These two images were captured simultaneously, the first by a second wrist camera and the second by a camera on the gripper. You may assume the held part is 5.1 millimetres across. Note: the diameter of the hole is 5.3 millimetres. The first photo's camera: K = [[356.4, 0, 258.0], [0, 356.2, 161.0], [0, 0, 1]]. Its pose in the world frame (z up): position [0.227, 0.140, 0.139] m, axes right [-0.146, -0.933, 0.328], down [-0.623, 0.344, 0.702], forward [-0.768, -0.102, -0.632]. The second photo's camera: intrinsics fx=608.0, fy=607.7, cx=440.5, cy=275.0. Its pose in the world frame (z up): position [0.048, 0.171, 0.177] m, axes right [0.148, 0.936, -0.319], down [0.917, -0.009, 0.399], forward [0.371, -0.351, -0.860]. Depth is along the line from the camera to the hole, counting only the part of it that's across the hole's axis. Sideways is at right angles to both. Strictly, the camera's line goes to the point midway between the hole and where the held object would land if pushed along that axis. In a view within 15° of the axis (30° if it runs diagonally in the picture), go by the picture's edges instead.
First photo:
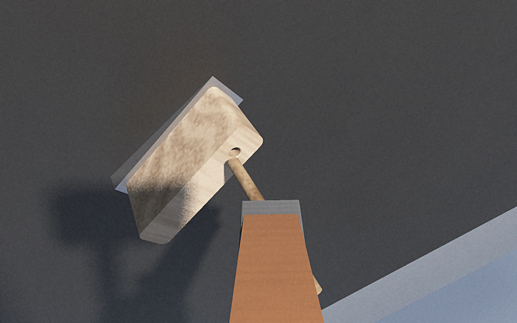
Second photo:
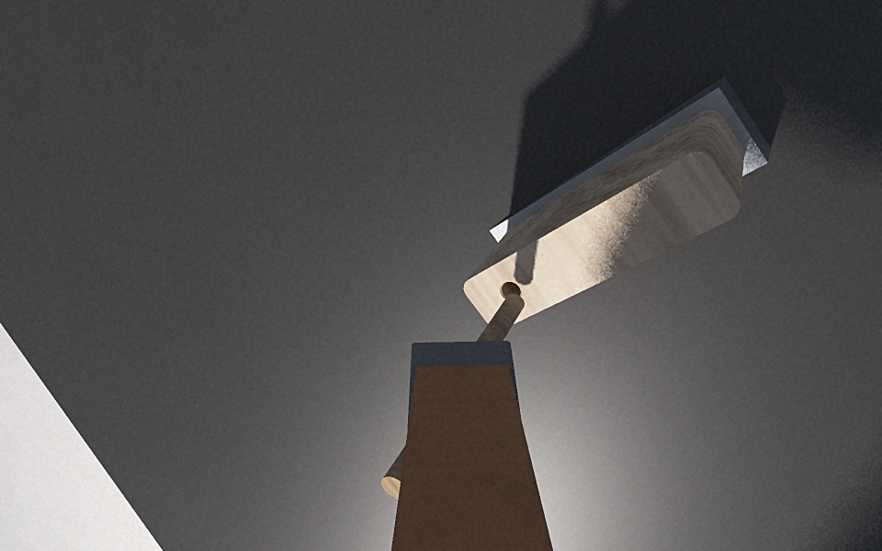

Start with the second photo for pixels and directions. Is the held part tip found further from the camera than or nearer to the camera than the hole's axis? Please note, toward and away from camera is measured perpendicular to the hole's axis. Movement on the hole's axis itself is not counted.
nearer
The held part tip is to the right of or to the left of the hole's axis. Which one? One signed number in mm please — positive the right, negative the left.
3
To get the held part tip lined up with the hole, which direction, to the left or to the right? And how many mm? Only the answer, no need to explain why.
left, 3 mm
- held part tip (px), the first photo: [233, 162]
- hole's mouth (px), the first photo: [235, 153]
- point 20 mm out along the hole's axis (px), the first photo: [254, 183]
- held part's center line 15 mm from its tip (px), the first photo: [247, 185]
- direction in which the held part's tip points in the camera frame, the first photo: [-0.43, -0.61, 0.67]
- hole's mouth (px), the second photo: [510, 291]
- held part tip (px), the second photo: [514, 302]
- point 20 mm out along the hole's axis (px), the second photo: [482, 332]
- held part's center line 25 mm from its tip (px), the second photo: [478, 358]
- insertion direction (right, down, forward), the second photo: [0.42, -0.46, 0.78]
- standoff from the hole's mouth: 5 mm
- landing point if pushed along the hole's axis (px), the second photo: [521, 293]
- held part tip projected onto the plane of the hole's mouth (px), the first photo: [228, 155]
